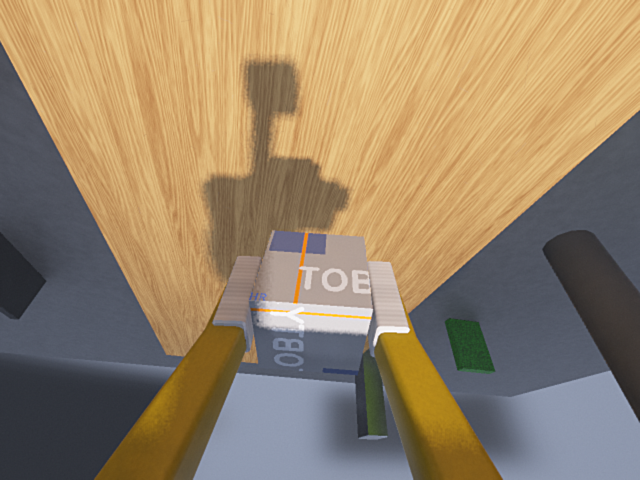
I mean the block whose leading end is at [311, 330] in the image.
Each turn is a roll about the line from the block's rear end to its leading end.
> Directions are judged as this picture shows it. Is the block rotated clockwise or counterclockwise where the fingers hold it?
clockwise

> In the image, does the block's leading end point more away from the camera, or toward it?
away

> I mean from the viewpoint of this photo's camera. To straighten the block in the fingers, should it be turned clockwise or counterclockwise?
counterclockwise
